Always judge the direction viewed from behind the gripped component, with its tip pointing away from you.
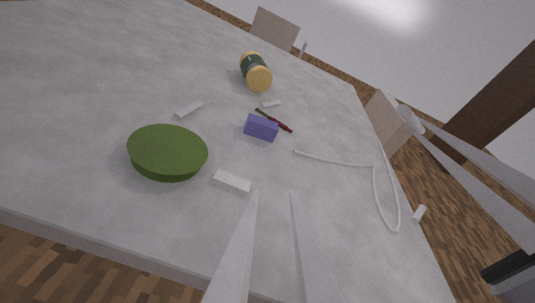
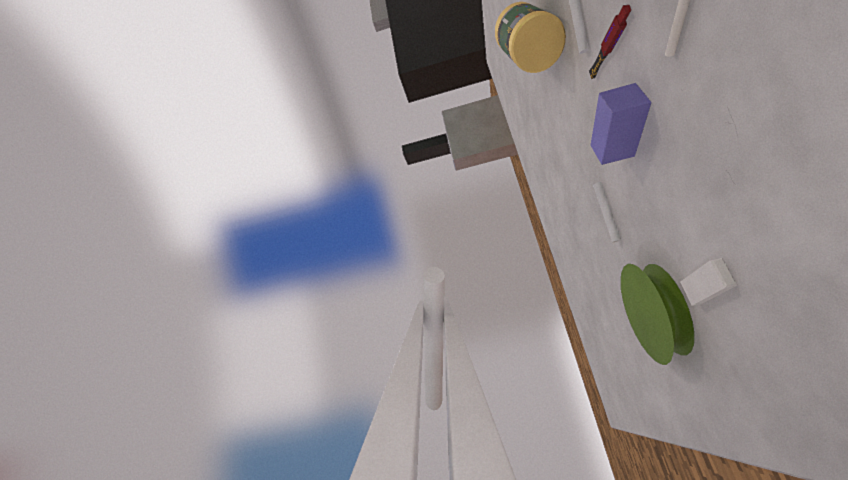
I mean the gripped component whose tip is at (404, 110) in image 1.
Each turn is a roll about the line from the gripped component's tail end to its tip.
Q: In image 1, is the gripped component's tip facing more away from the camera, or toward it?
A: Toward
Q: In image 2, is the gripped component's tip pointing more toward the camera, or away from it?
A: Away
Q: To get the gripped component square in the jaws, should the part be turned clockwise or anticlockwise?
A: Clockwise
